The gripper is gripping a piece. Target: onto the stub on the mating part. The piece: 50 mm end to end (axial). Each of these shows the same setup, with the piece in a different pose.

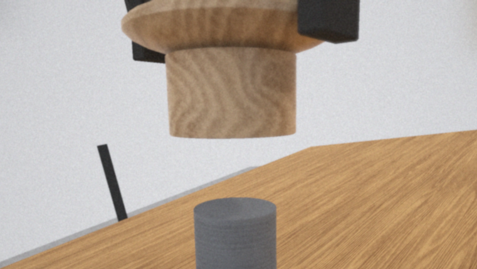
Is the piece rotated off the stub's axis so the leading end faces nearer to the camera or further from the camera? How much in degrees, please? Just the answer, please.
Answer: 0°

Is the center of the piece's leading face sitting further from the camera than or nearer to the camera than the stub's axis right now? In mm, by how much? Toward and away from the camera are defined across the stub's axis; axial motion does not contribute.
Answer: 0.0 mm

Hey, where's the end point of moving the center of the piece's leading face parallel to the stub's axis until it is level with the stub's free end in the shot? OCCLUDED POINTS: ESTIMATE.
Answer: [235, 207]

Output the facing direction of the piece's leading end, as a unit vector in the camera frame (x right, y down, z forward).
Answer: [0.01, 0.99, 0.17]

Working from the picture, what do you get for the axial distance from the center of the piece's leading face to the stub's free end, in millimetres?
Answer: 22.2 mm

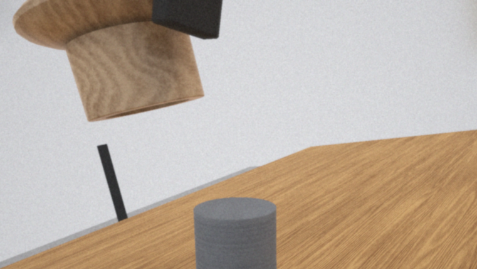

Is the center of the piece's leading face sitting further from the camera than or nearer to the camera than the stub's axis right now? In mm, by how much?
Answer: Further, 15.4 mm

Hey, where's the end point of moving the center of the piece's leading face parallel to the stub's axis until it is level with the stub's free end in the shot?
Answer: [154, 199]

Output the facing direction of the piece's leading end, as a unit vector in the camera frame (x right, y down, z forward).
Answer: [0.22, 0.96, 0.18]

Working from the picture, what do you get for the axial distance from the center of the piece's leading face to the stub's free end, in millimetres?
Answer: 29.6 mm

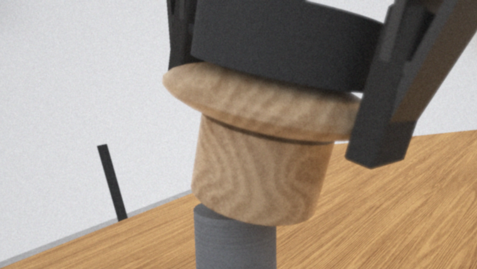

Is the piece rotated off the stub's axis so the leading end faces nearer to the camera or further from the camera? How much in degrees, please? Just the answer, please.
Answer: Further, 11°

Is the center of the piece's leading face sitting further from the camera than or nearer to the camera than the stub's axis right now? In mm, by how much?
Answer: Nearer, 4.2 mm

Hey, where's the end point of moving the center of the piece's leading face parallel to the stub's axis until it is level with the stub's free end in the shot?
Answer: [254, 210]

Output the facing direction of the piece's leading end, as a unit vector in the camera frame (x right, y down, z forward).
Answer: [-0.20, 0.92, 0.33]

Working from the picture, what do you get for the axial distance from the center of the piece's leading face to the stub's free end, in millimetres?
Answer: 5.0 mm

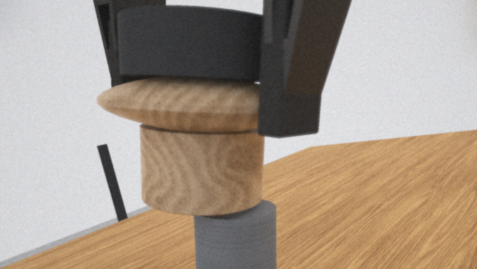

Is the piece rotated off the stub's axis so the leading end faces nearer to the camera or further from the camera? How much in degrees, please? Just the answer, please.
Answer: Further, 3°

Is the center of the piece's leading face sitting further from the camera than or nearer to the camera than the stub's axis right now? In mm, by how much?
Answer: Further, 4.0 mm

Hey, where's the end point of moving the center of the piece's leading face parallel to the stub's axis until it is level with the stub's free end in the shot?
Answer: [203, 205]

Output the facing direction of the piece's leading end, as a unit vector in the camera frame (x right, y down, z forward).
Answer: [-0.04, 0.98, 0.22]

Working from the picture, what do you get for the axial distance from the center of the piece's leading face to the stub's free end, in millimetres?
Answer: 3.0 mm

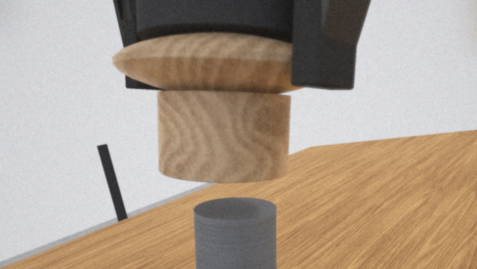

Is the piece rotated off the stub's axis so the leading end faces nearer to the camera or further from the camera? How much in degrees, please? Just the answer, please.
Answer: 0°

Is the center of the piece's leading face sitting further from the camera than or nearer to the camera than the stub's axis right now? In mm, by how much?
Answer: Nearer, 3.5 mm

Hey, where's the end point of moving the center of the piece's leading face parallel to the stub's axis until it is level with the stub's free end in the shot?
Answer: [225, 210]

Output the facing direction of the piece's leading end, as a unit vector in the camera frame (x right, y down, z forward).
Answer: [-0.03, 0.98, 0.17]

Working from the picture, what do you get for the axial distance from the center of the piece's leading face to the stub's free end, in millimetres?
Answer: 12.1 mm

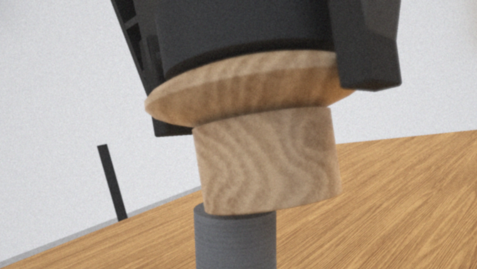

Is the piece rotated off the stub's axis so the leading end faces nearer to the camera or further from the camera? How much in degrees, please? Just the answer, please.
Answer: Nearer, 8°

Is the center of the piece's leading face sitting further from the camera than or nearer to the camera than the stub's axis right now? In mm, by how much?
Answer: Nearer, 12.5 mm

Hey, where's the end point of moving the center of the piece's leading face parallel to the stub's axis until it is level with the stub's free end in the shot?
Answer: [273, 219]

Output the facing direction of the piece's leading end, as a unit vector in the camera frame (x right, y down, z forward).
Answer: [0.15, 0.99, 0.04]

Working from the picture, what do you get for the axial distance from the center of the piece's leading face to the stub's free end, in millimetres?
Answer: 5.3 mm
